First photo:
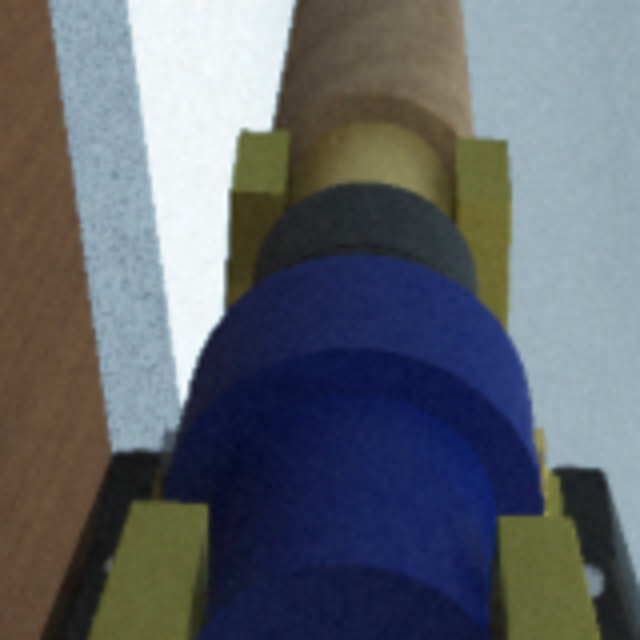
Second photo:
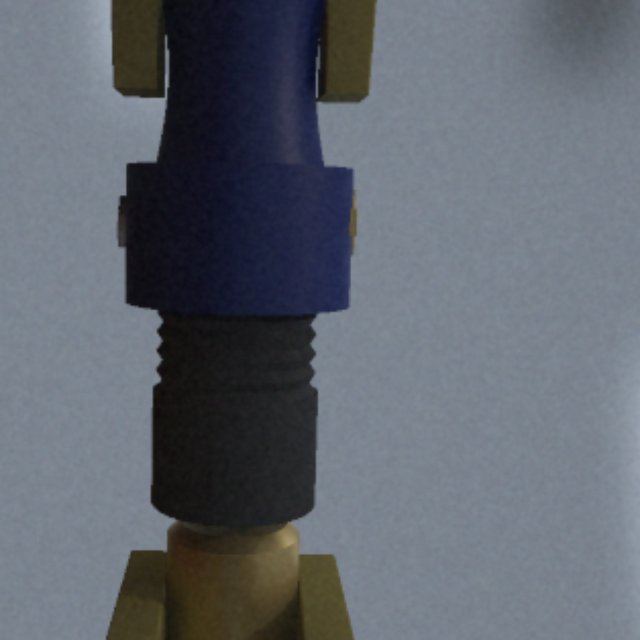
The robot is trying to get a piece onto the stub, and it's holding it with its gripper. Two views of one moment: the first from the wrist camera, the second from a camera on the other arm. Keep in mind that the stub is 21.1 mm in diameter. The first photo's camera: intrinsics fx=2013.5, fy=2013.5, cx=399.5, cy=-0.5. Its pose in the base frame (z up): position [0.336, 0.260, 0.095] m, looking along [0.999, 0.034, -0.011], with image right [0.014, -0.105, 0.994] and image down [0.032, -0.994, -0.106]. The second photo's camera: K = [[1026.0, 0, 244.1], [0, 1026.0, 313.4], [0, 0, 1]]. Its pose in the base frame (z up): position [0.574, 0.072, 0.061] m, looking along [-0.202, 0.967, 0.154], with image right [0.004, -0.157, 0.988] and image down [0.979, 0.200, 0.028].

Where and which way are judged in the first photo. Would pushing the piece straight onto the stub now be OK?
Yes. It's lined up and straight, so guide it straight on.
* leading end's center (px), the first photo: (365, 285)
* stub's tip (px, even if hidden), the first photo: (367, 275)
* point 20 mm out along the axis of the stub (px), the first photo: (364, 352)
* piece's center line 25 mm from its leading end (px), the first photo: (360, 383)
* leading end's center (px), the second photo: (232, 502)
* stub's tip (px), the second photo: (233, 519)
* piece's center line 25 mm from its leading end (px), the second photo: (236, 346)
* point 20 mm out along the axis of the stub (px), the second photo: (236, 396)
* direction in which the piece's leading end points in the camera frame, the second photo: [-0.02, 0.99, 0.10]
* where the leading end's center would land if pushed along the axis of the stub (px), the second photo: (232, 519)
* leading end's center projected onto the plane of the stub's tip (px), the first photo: (365, 275)
